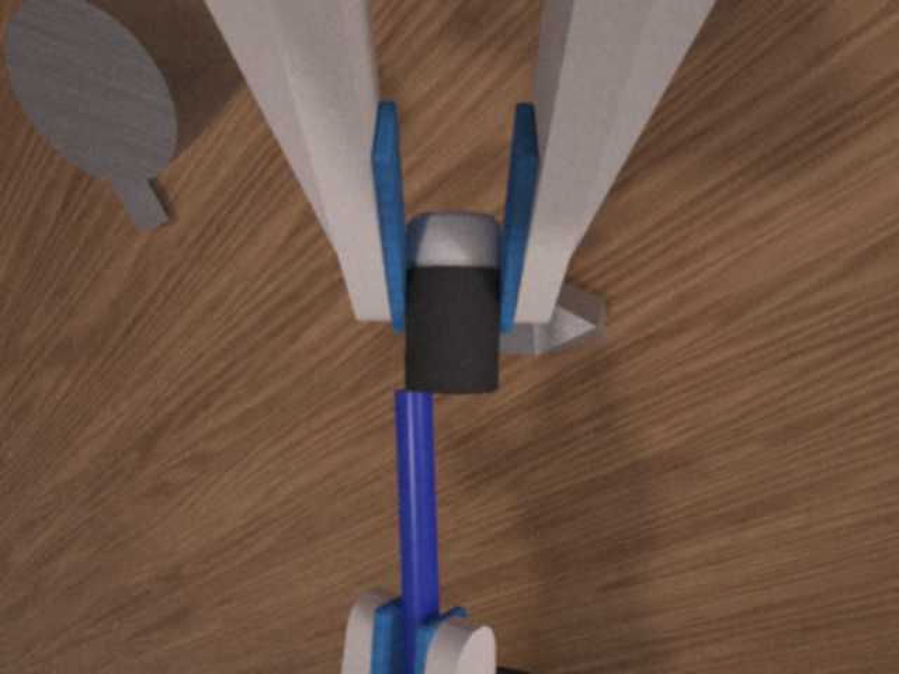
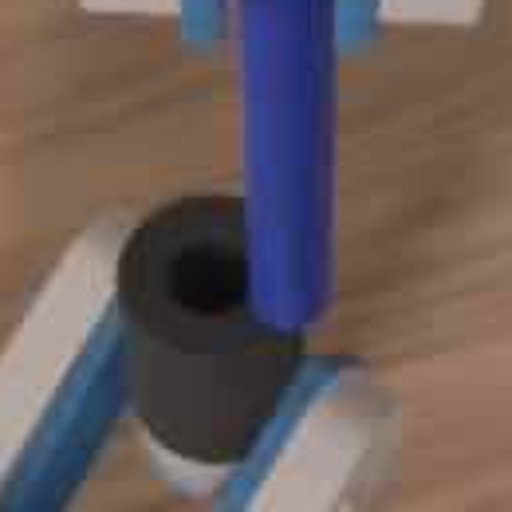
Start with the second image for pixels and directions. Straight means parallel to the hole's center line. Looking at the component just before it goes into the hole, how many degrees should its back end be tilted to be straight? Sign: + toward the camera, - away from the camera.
+3°

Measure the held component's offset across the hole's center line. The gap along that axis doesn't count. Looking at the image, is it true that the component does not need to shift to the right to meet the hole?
Yes

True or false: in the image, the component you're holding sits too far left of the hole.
False

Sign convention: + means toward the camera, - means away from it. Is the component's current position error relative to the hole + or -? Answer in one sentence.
The error is +.

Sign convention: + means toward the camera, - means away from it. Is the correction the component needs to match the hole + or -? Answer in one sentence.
The correction is -.
